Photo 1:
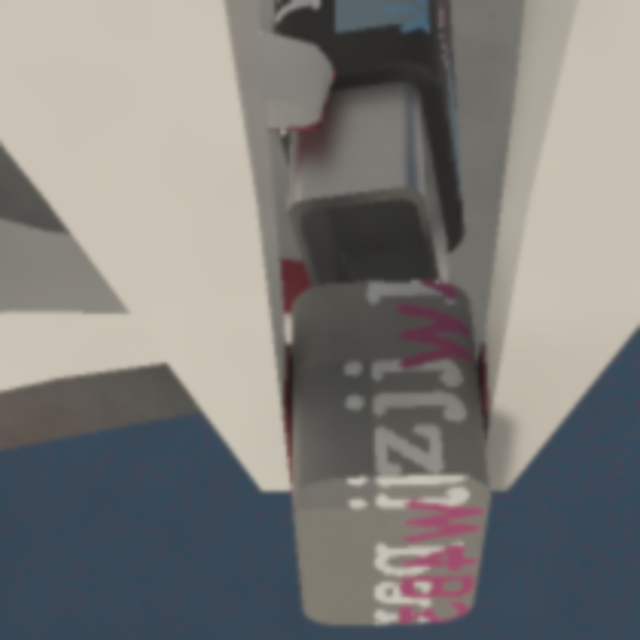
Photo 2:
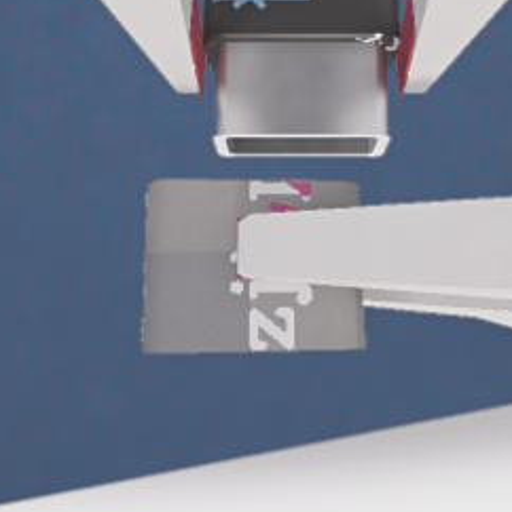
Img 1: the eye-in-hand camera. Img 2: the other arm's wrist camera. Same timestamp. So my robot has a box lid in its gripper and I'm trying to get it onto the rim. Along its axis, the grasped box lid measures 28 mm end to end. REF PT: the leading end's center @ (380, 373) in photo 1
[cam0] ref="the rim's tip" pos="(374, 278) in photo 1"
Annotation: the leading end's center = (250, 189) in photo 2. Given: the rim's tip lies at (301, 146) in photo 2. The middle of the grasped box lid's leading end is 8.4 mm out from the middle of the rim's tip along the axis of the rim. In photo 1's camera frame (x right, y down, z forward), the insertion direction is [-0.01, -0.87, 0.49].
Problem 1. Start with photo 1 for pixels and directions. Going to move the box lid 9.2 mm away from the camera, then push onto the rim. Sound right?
Not yet. That move goes the wrong way. Roll the box lid 10 deg counterclockwise, as seen from its tail end. Shift the box lid 9.2 mm towards the camera. Then push it straight on.
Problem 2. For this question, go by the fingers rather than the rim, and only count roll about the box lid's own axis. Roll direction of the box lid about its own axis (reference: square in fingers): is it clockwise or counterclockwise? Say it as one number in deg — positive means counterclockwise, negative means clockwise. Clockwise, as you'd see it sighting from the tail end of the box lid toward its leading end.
0
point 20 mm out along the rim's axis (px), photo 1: (376, 407)
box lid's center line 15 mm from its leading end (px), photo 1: (385, 469)
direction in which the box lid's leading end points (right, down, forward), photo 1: [-0.04, -0.86, 0.51]
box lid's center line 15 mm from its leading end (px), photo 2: (251, 273)
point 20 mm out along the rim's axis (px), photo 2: (301, 255)
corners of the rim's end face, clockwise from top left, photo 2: (212, 135), (390, 135), (381, 156), (220, 156)
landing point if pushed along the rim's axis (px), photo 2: (251, 144)
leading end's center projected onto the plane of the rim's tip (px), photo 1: (379, 323)
